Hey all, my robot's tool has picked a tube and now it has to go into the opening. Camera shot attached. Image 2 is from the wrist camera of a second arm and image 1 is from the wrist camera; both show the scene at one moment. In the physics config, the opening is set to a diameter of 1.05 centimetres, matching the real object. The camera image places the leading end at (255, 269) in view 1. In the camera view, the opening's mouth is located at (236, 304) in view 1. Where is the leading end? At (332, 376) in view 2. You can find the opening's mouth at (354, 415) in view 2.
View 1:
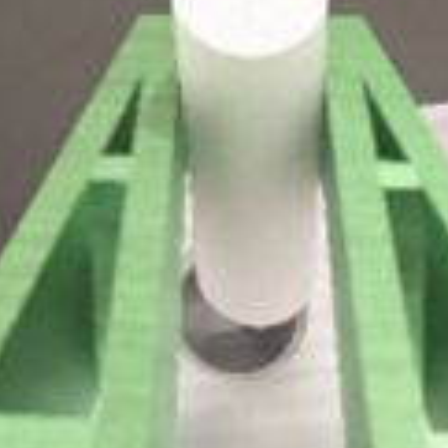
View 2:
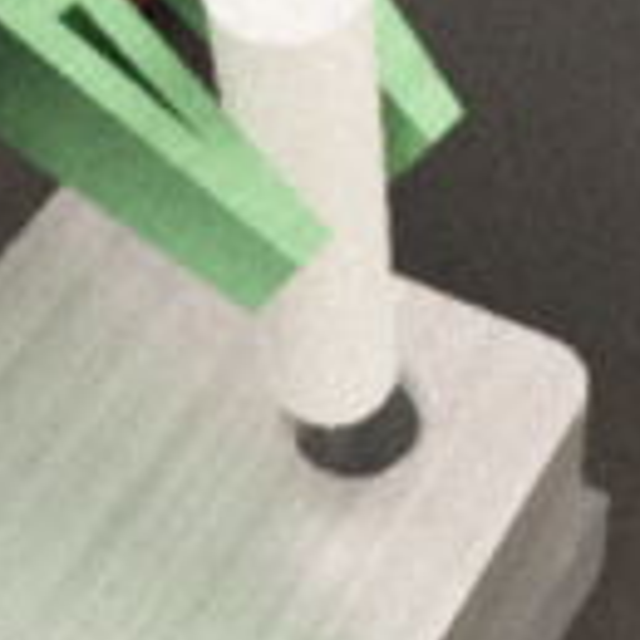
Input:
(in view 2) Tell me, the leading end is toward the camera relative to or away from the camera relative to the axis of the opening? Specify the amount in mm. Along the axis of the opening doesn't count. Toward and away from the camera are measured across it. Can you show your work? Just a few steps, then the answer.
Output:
View 2: leading end at (332, 376), opening at (354, 415)
View 1: leading end at (255, 269), opening at (236, 304)
Let g be the gap along the axis, d the offset away from view 2's camera, and s the offset to the right in view 2
s ≈ -1.3 mm
In view 2 it looks 3.2 mm out along the axis: 0.56 g + 0.83 d + 0.01 s = 3.2
In view 1 it looks 2.6 mm out along the axis: 0.39 g - 0.65 d + 0.65 s = 2.6
Solving: g = 7.2 mm, d = -1.0 mm
So: toward, 1.0 mm
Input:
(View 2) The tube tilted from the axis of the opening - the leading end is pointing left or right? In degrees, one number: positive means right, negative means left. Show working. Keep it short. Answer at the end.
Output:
Leading end at (332, 376)
30 mm back along its center line: (301, 106)
If it were straight, that would be at (296, 107)
The difference has a component of 4.9 px right
At about 15.74 px/mm, that's 4.9 / 15.74 = 0.3 mm
Its rear end leans asin(0.3 / 30) = 1° that way, so its leading end points left
So: -1
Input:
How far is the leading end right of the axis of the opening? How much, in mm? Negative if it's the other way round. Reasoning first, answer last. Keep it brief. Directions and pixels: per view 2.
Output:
Leading end at (332, 376), opening at (354, 415)
Gap along the axis ≈ 7.2 mm
Pushed straight in, it lands at (339, 428)
Its miss has a component of 16.5 px left
Scale that way ≈ 12.51 px/mm
Offset = 16.5 / 12.51 = 1.3 mm
So: -1.3
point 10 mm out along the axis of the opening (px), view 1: (234, 251)
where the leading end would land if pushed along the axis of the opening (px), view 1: (255, 307)
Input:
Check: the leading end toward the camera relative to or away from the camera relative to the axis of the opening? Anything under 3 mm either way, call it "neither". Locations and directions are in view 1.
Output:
neither
